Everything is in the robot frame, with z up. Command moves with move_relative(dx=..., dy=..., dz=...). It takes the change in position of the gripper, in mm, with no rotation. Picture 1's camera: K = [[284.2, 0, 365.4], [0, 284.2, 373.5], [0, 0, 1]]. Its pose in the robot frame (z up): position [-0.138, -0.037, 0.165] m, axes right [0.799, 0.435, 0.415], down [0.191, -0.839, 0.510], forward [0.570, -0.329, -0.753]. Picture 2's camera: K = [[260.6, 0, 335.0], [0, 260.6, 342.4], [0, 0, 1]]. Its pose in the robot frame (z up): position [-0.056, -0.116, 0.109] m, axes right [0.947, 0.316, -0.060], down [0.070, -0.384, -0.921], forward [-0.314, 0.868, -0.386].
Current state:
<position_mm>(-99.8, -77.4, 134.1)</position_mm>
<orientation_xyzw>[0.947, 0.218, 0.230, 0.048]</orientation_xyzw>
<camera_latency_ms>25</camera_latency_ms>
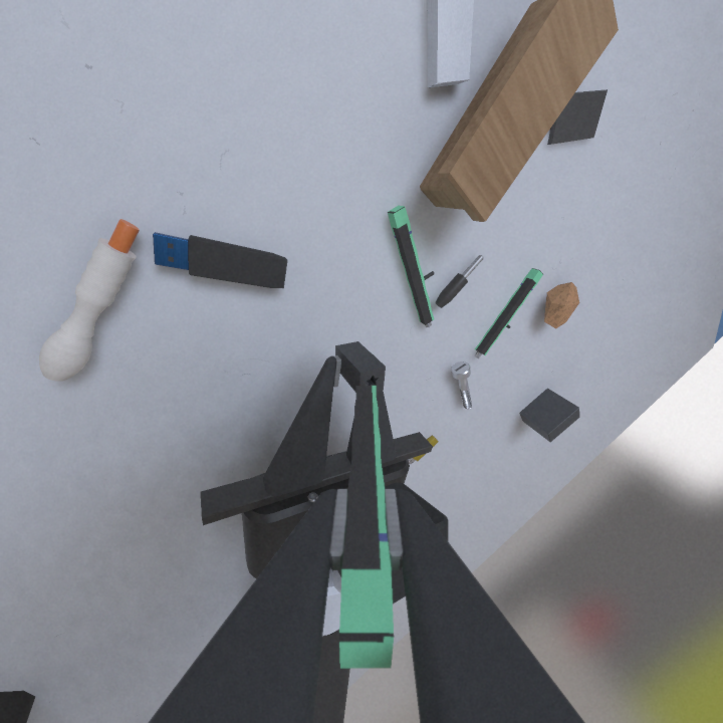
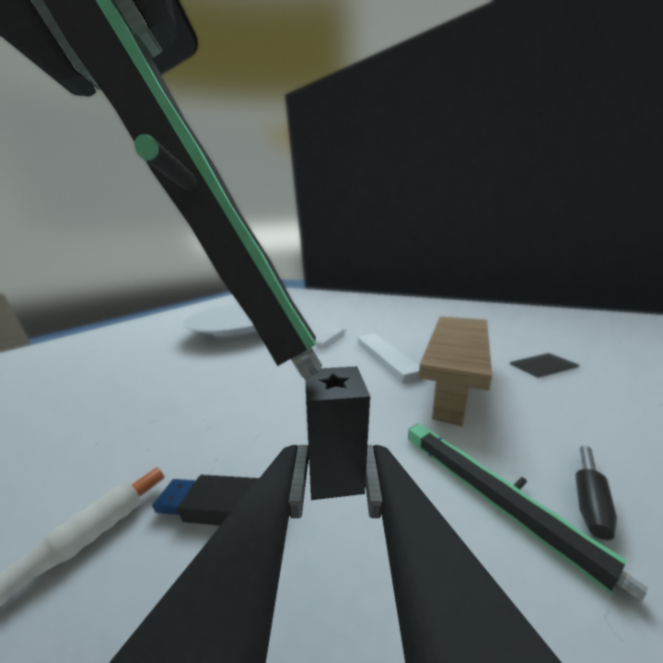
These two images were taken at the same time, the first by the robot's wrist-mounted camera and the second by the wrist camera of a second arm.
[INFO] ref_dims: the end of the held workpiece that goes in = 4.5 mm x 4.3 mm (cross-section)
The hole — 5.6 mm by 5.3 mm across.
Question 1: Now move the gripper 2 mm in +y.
move_relative(dx=0.0, dy=2.0, dz=0.0)

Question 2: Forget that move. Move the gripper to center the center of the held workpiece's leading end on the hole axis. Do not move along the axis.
move_relative(dx=3.4, dy=2.6, dz=-0.3)

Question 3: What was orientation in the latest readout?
[0.947, 0.218, 0.230, 0.048]
